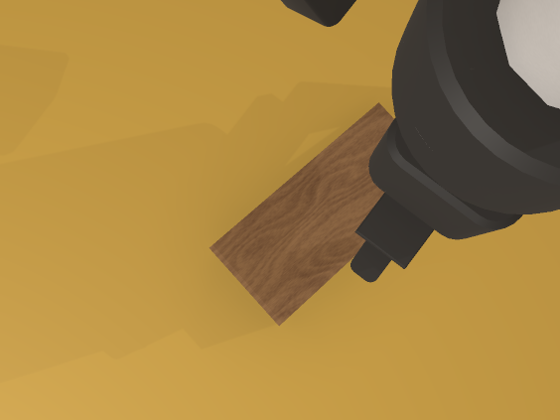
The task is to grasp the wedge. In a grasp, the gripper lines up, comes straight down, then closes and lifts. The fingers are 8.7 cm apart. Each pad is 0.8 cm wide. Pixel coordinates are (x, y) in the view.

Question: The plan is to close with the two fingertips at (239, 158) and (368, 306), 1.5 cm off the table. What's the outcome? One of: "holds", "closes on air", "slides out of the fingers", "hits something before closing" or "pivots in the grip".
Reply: holds
